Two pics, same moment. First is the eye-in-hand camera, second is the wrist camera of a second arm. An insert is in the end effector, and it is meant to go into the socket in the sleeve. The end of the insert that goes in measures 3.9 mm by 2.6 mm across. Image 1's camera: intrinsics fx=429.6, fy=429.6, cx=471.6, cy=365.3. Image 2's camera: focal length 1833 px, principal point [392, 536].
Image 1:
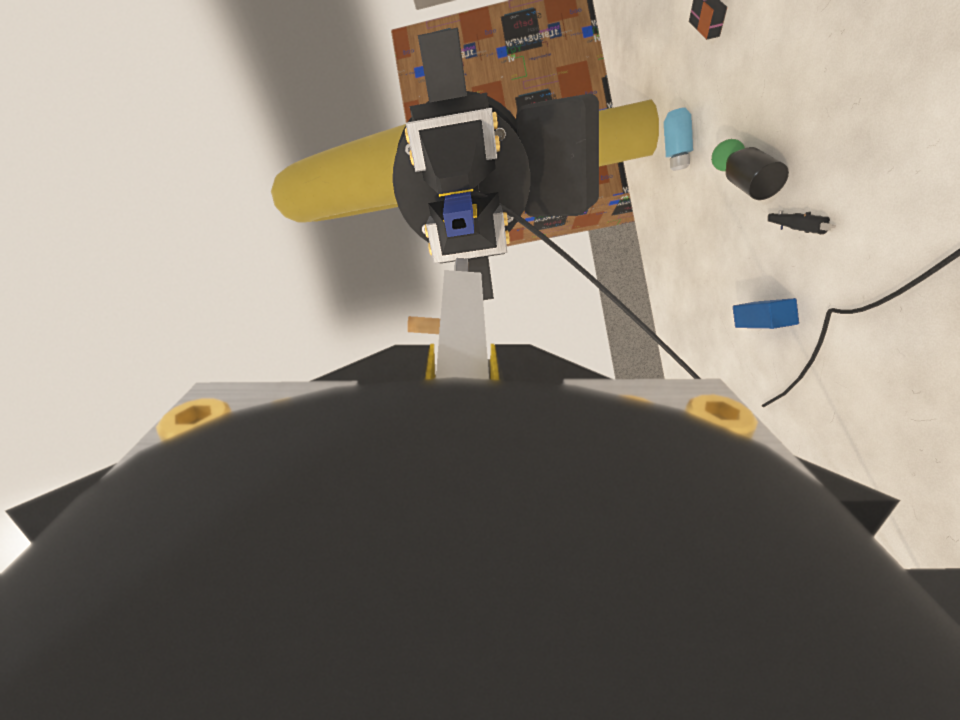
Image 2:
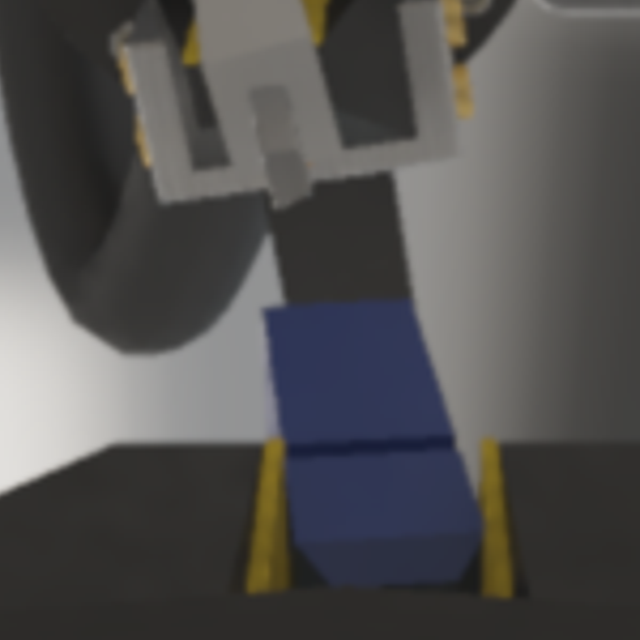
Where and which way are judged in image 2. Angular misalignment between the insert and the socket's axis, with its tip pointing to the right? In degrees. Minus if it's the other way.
0
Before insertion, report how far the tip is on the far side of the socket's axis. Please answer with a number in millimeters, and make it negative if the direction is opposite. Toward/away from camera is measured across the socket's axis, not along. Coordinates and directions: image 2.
-1
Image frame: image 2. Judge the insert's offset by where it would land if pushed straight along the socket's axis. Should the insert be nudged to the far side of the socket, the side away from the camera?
Yes
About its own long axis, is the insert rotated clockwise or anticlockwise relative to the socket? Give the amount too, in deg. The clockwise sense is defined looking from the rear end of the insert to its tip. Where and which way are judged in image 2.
clockwise, 14°
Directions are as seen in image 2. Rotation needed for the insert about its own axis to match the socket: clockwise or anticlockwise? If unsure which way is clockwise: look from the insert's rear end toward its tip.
anticlockwise
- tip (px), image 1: [461, 262]
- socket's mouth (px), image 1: [458, 223]
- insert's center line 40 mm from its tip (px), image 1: [461, 350]
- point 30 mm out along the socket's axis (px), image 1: [458, 264]
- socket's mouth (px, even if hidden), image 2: [338, 382]
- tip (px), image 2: [287, 176]
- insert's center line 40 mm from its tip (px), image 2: [252, 9]
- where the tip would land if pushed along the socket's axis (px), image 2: [327, 367]
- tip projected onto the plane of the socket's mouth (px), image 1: [461, 225]
